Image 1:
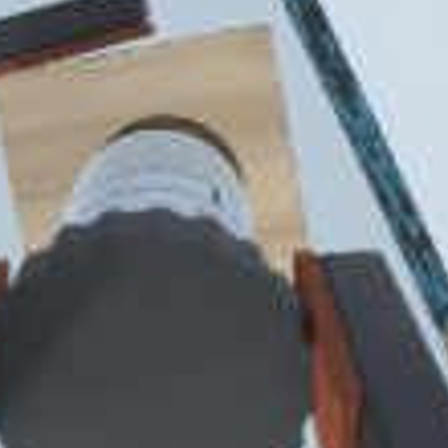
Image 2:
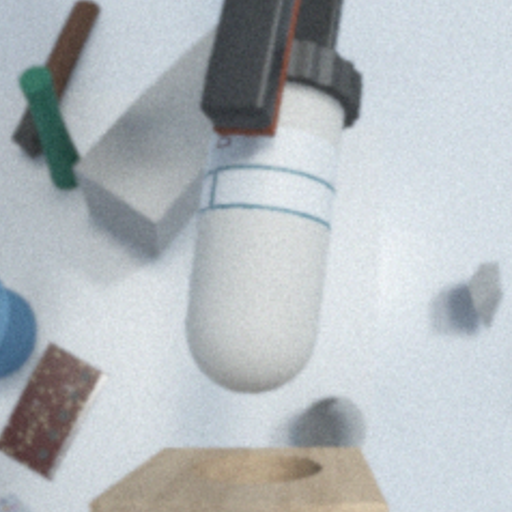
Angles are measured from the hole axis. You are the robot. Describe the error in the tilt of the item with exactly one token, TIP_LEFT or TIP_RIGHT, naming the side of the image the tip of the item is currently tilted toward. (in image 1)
TIP_LEFT

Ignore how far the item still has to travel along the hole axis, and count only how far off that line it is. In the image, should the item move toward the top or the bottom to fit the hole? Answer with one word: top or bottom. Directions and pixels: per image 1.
bottom

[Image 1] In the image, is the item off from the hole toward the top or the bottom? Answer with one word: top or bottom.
top

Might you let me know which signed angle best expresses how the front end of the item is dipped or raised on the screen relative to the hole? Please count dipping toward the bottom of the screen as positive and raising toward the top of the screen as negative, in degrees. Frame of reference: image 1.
-7°

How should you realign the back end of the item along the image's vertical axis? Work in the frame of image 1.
Tilt it up
